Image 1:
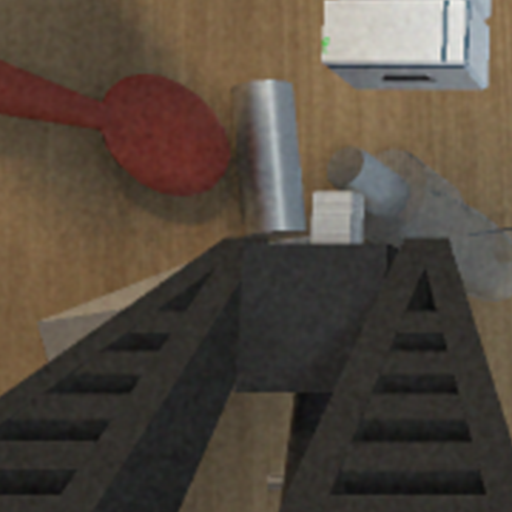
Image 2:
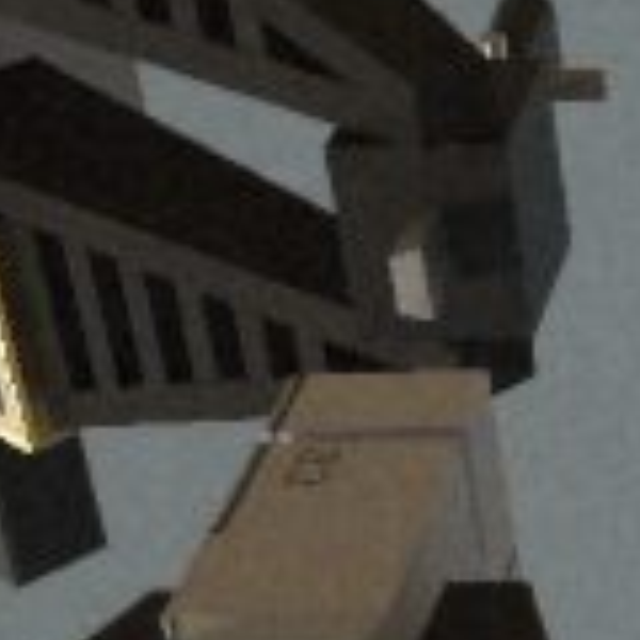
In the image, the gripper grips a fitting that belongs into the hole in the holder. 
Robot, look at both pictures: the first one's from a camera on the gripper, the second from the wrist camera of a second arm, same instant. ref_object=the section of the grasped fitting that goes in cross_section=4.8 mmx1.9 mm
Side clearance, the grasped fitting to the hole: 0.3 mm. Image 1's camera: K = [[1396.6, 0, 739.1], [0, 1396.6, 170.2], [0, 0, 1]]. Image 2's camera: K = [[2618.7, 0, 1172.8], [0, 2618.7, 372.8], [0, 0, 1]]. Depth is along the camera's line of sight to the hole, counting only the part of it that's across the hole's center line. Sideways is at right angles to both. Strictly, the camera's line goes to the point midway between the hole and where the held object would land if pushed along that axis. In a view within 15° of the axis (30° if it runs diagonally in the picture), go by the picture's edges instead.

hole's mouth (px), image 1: [407, 78]
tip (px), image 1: [335, 193]
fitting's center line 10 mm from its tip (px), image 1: [330, 301]
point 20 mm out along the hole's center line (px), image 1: [398, 289]
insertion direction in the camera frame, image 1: [0.00, -0.99, 0.16]
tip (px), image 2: [410, 286]
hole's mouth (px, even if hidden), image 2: [411, 476]
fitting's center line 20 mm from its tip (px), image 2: [481, 141]
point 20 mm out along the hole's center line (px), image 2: [486, 304]
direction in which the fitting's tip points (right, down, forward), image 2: [0.03, 0.49, -0.87]
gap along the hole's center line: 11.3 mm
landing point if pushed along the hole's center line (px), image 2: [362, 384]
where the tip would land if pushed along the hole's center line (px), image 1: [341, 74]
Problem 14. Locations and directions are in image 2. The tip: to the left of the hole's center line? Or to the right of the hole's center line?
left
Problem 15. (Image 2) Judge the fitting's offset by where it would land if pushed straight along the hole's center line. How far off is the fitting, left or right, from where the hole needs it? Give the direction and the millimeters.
4.3 mm left
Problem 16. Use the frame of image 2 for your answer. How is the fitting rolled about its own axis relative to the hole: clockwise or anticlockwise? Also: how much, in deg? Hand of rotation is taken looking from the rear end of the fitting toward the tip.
0°
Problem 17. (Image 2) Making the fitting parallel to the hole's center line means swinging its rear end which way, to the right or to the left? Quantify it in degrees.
0°
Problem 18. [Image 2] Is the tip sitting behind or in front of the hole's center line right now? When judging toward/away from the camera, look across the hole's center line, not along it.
in front
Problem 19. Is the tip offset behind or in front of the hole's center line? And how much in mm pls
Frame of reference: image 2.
4.2 mm in front
